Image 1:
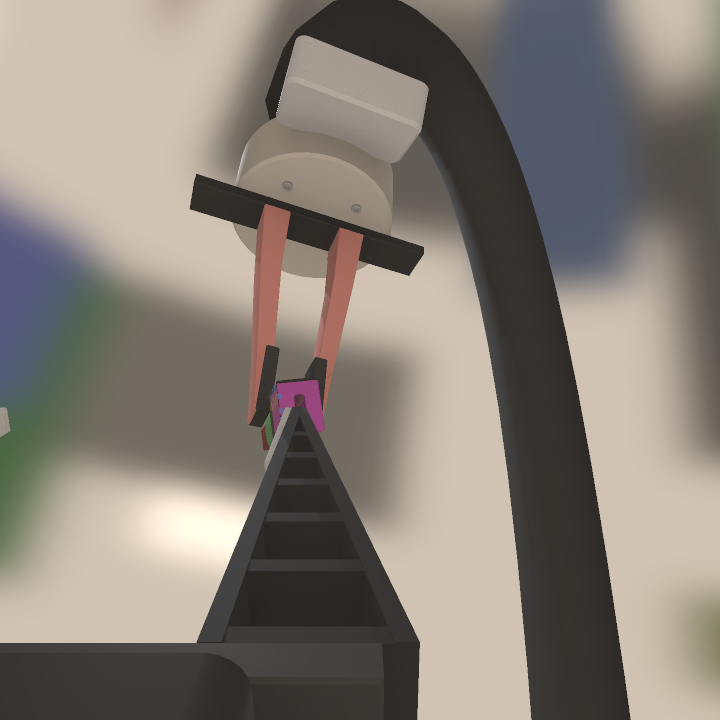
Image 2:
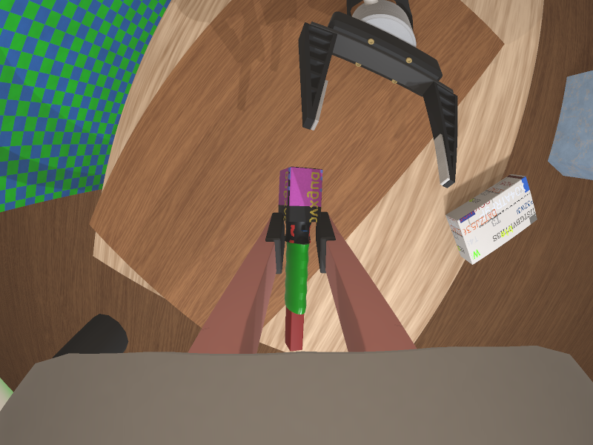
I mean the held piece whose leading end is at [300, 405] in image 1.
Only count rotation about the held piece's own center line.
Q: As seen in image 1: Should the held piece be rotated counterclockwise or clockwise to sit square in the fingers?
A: Clockwise
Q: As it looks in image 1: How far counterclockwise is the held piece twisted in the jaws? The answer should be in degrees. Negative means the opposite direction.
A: 18
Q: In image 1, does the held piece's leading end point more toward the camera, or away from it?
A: Toward
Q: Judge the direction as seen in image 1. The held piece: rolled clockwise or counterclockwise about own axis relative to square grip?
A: Counterclockwise
